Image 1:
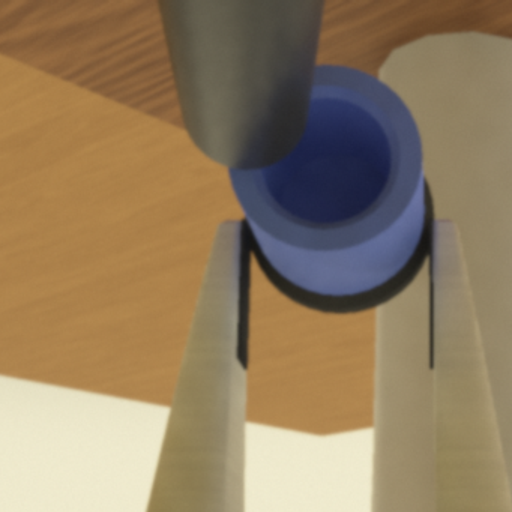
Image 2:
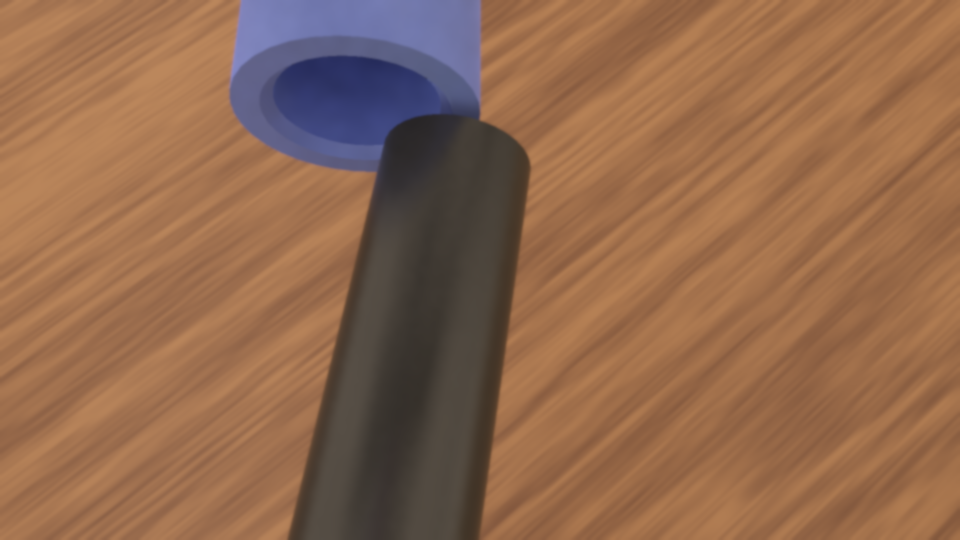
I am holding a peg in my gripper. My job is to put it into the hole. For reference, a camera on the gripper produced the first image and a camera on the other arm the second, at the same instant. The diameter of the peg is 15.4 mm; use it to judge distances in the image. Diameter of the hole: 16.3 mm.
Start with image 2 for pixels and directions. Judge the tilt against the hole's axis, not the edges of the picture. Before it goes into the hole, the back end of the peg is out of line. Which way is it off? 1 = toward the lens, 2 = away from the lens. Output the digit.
1
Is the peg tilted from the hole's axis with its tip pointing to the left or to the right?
Right
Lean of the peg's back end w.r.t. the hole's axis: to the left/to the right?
Left
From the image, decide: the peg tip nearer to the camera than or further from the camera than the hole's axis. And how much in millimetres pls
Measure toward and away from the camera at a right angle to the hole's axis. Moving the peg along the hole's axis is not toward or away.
4.4 mm further
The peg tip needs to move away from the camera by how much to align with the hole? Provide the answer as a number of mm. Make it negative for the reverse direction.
-4.4
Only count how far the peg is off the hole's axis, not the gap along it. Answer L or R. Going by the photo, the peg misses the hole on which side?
R
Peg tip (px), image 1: (245, 107)
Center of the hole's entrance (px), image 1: (325, 156)
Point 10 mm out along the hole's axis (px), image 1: (317, 125)
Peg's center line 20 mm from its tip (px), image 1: (243, 52)
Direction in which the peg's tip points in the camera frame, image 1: [-0.15, 0.05, 0.99]
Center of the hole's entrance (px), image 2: (357, 113)
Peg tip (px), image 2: (456, 161)
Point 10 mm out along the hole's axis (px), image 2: (351, 206)
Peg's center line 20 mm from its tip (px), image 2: (422, 340)
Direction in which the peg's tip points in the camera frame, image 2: [0.14, -0.88, 0.45]
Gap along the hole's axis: 2.3 mm
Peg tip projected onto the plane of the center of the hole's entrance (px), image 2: (457, 141)
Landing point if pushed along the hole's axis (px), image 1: (248, 115)
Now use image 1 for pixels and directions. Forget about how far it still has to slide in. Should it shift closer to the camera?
Yes
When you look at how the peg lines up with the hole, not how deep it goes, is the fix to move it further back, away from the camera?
No
